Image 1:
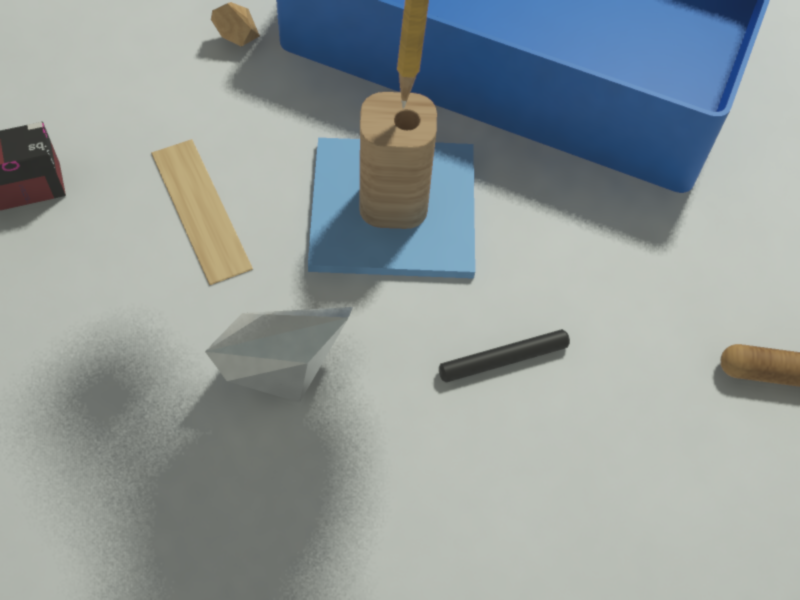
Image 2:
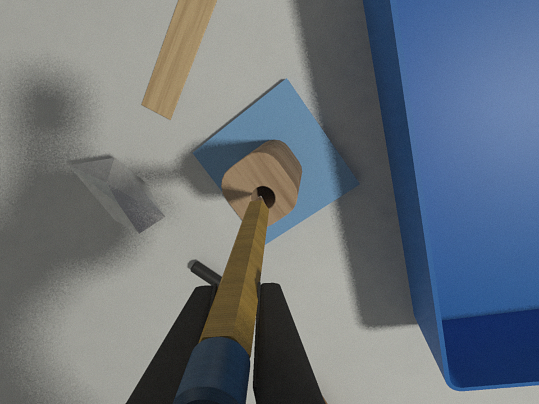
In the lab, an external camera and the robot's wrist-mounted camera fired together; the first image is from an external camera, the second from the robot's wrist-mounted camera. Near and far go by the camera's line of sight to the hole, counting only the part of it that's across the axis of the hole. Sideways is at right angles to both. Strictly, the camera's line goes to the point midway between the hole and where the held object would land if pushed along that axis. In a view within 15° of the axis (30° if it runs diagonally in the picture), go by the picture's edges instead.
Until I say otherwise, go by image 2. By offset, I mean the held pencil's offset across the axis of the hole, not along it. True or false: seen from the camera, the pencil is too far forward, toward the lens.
True

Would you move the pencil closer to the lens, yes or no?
No

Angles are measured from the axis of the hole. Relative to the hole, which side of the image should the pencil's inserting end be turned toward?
Right

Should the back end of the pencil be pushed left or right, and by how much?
Left, 4°

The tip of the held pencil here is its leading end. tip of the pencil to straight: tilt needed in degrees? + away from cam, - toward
-3°

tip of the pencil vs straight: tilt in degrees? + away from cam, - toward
+3°
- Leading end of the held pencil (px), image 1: [403, 107]
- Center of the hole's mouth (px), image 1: [407, 119]
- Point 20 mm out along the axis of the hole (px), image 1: [409, 89]
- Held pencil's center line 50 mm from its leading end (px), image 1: [414, 19]
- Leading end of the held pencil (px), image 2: [260, 196]
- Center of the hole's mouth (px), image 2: [262, 198]
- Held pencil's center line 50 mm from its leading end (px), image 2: [251, 236]
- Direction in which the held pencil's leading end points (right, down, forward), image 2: [0.05, -0.26, 0.96]
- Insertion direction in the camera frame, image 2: [0.14, -0.27, 0.95]
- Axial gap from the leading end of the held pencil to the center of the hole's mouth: 6.6 mm
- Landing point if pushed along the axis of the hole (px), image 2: [262, 193]
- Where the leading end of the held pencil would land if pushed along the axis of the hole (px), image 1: [402, 117]
